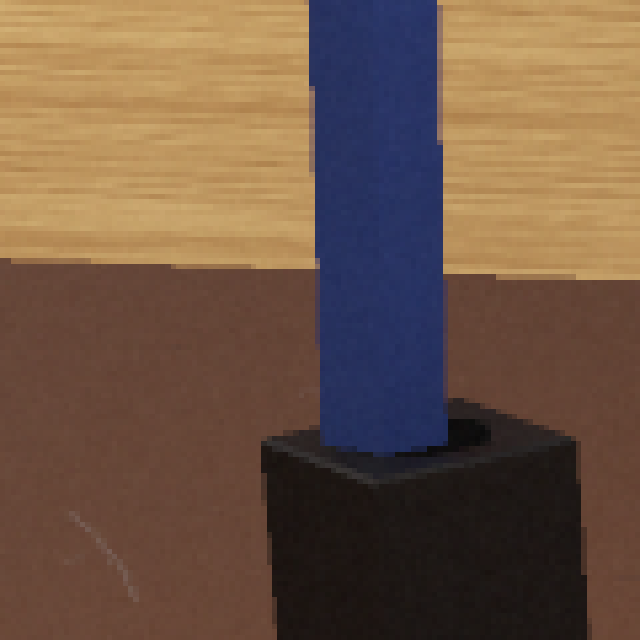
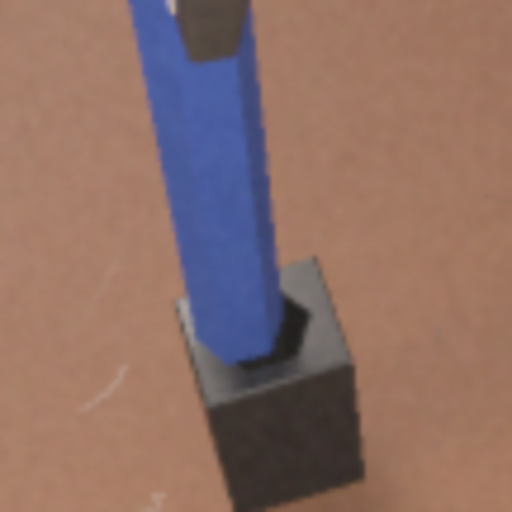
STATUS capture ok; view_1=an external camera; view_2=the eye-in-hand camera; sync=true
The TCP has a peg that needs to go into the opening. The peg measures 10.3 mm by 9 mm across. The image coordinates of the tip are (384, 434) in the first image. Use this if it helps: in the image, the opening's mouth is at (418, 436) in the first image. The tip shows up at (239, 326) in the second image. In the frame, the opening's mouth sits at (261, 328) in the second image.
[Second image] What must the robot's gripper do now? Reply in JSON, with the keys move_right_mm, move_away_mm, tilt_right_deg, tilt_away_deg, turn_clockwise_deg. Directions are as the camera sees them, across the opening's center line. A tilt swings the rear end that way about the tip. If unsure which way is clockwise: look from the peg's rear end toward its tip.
{"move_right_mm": 2.4, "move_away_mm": -0.6, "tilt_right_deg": -2, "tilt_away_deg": 2, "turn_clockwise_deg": -1}
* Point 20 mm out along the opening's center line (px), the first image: (398, 162)
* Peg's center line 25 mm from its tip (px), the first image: (375, 89)
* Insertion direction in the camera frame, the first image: [0.01, 0.93, 0.36]
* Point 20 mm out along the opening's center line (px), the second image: (237, 203)
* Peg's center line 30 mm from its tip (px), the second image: (210, 131)
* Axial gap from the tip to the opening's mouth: 0 mm
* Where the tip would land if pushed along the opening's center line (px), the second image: (239, 328)
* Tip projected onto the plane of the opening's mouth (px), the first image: (384, 440)
